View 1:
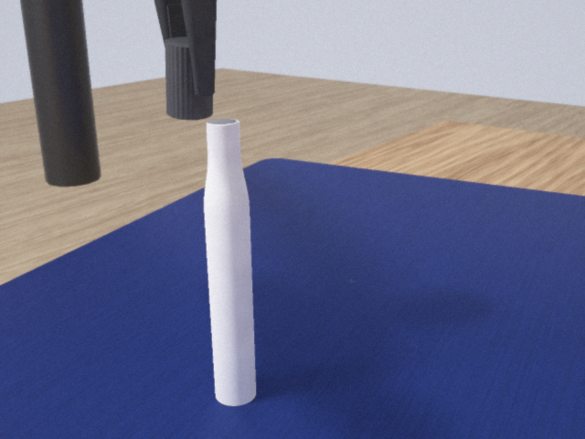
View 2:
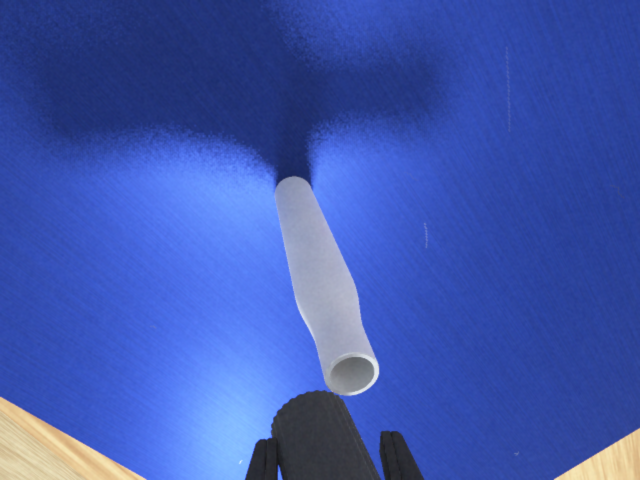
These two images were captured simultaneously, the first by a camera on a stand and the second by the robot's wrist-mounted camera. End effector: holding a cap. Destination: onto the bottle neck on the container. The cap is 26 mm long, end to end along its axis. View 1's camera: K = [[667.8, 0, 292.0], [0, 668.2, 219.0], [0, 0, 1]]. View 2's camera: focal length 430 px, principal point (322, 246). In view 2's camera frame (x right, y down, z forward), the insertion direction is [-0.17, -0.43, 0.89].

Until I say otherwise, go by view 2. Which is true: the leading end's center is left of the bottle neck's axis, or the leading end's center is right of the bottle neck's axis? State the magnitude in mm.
11 mm left
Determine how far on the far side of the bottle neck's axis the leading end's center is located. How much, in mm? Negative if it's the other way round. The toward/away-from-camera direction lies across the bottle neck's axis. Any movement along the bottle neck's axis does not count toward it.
7
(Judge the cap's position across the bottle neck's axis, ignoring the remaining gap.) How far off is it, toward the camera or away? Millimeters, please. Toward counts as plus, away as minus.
-7 mm
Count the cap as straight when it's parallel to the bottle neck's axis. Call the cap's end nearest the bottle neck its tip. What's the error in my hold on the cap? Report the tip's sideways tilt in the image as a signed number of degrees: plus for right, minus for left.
-8°
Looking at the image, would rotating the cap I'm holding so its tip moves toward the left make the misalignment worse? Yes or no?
Yes
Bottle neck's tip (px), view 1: (222, 121)
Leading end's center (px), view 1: (189, 113)
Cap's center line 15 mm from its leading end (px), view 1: (189, 72)
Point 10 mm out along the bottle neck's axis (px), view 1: (221, 94)
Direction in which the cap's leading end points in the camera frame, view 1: [-0.06, 0.89, 0.45]
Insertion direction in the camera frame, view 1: [0.01, 0.94, 0.35]
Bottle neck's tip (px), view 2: (352, 375)
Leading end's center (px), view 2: (309, 421)
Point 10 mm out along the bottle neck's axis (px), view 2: (364, 411)
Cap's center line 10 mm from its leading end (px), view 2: (323, 460)
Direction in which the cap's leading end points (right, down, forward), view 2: [-0.30, -0.40, 0.87]
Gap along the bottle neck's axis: 2 mm
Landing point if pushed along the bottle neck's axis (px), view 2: (308, 412)
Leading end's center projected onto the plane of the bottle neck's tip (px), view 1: (190, 119)
